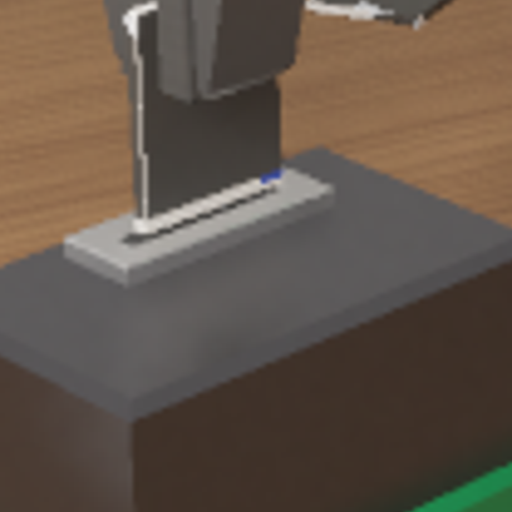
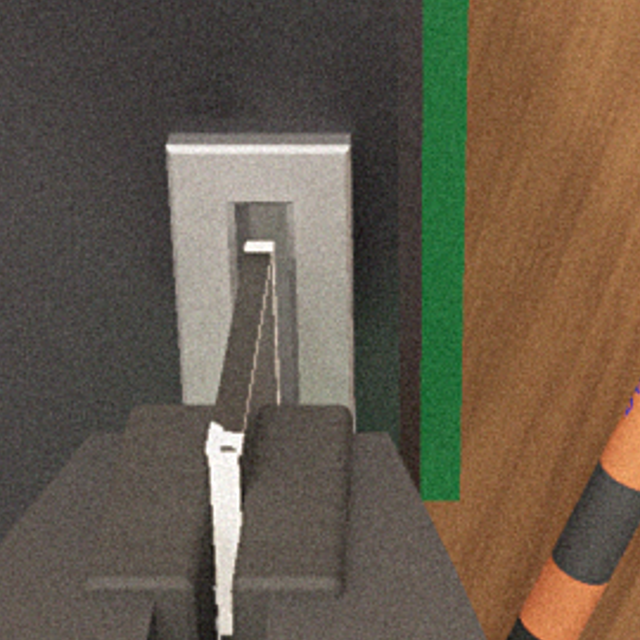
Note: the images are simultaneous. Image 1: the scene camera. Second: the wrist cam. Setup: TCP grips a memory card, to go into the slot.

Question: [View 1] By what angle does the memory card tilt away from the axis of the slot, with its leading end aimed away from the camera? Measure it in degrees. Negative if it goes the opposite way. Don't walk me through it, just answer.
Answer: 0

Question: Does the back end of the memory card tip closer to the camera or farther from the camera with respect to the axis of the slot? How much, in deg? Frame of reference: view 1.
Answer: 0 degrees

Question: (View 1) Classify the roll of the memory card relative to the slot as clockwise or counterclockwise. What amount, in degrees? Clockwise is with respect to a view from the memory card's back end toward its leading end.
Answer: 0 degrees

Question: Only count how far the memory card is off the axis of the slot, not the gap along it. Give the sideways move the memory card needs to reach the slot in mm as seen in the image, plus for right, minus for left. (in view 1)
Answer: -1.4 mm

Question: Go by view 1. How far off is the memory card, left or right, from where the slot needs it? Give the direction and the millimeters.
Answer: 1.4 mm right

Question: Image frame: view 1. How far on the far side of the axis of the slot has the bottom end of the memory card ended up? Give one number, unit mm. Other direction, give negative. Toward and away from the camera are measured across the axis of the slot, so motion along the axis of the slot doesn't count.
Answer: 0.9

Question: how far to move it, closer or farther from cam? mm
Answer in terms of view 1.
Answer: closer, 0.9 mm
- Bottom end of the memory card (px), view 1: (210, 206)
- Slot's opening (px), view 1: (200, 211)
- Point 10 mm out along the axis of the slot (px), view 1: (197, 144)
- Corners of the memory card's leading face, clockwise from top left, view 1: (136, 231), (273, 178), (283, 183), (145, 235)
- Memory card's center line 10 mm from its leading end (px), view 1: (207, 140)
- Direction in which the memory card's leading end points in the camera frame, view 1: [-0.02, 0.95, 0.31]
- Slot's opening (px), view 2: (266, 356)
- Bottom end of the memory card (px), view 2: (265, 375)
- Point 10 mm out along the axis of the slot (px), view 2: (257, 417)
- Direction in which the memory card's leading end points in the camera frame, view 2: [0.00, -0.47, 0.89]
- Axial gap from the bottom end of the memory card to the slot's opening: 0.1 mm
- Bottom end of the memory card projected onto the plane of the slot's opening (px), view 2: (265, 374)
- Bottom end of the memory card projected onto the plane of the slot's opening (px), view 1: (210, 207)
